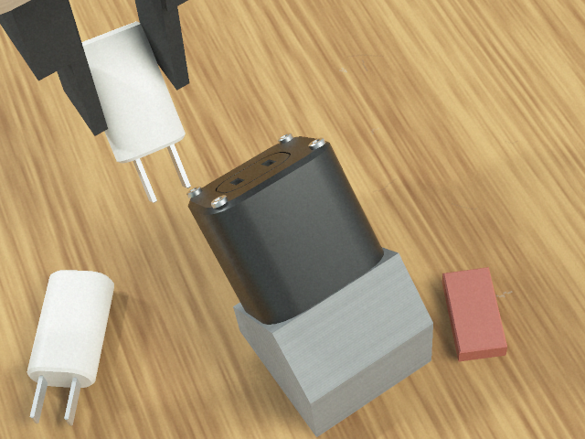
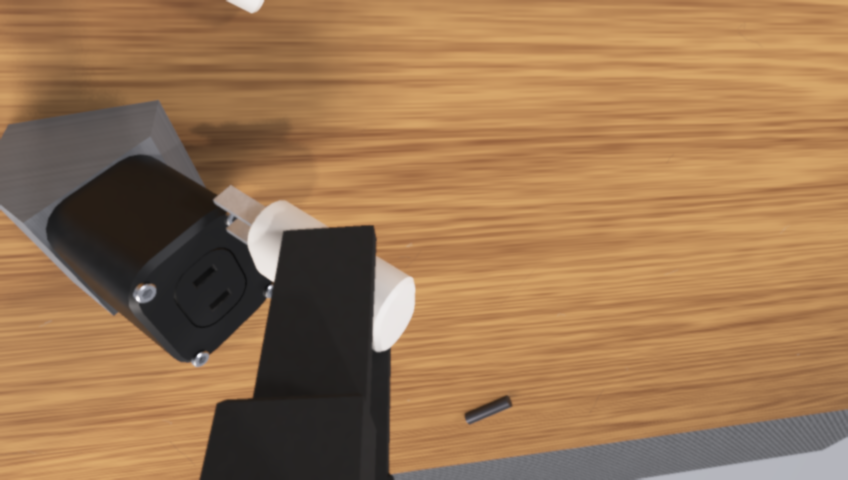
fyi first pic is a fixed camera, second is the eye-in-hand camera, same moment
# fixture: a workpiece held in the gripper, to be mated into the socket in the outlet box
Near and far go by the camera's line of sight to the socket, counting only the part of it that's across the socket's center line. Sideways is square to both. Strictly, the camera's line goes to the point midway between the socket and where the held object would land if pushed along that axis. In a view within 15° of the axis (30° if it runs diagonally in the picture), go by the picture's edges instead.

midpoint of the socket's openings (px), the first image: (252, 172)
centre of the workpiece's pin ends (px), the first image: (170, 194)
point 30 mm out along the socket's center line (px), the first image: (211, 93)
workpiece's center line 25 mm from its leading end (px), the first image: (142, 126)
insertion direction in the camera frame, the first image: [0.44, 0.85, 0.27]
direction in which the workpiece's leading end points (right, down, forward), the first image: [0.35, 0.91, 0.22]
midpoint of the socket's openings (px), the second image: (213, 288)
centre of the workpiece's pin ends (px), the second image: (228, 208)
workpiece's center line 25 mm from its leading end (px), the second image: (295, 251)
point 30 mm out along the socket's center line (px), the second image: (281, 337)
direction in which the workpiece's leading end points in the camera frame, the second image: [-0.82, -0.48, 0.31]
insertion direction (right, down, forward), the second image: [-0.80, -0.42, 0.42]
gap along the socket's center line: 4.7 mm
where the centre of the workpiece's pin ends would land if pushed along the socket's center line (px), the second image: (217, 201)
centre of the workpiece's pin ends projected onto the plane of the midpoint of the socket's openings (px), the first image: (176, 206)
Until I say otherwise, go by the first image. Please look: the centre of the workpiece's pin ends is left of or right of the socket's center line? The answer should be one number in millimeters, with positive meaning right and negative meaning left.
-28.3
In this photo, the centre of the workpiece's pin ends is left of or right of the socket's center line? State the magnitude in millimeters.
28.3 mm left
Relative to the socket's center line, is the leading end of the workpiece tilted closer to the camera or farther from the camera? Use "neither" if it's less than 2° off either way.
closer
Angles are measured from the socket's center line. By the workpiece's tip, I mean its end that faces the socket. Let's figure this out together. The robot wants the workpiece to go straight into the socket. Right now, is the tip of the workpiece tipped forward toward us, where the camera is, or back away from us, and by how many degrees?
Forward toward us, 3 degrees.
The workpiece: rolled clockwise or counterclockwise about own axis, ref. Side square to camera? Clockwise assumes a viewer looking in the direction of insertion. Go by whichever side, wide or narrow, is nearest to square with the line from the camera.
counterclockwise
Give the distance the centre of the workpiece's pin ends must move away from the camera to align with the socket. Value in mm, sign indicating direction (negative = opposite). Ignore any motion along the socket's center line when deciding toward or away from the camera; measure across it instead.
-8.7
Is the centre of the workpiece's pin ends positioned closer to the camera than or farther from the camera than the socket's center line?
farther
